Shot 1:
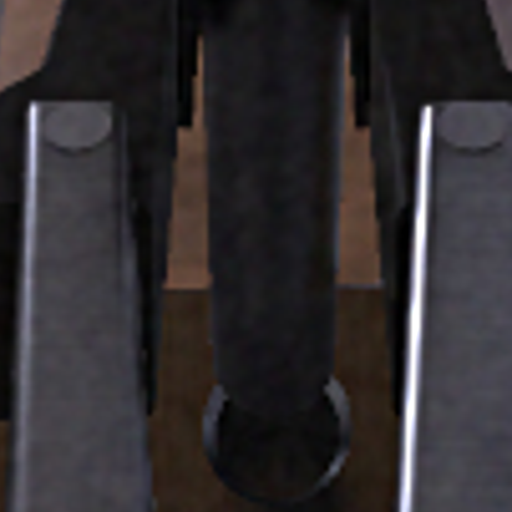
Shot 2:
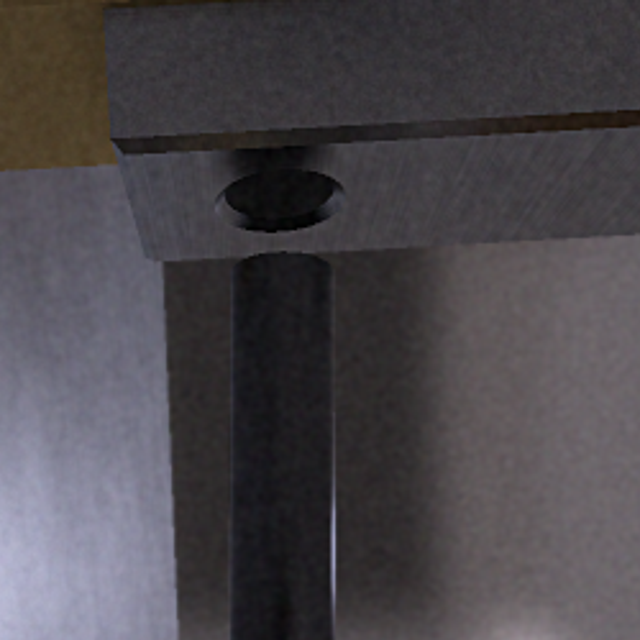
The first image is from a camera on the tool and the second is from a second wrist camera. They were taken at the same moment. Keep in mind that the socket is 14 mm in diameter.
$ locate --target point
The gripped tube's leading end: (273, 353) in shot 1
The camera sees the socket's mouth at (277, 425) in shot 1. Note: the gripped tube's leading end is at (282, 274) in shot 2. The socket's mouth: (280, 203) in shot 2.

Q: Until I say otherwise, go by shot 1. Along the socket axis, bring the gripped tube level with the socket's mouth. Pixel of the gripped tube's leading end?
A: (277, 392)

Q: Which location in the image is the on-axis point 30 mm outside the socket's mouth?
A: (259, 263)

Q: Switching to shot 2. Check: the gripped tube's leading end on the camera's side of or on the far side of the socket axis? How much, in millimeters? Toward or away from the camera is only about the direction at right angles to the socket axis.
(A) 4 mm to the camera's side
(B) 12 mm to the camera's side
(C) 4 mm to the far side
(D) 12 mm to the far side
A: C

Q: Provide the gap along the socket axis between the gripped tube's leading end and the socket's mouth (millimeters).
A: 8

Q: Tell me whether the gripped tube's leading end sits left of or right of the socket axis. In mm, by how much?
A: 0 mm

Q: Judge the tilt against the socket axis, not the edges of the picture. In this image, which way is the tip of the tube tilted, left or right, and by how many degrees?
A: Right, 3 degrees

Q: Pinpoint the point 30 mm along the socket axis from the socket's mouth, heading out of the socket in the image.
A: (294, 440)

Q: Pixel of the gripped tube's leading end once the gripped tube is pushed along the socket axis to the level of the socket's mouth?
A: (278, 216)

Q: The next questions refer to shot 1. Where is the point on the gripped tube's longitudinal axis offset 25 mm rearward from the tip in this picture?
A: (273, 220)

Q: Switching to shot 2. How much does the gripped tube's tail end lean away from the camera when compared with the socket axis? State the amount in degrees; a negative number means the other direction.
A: -2

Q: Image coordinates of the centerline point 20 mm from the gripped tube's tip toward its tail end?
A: (282, 427)
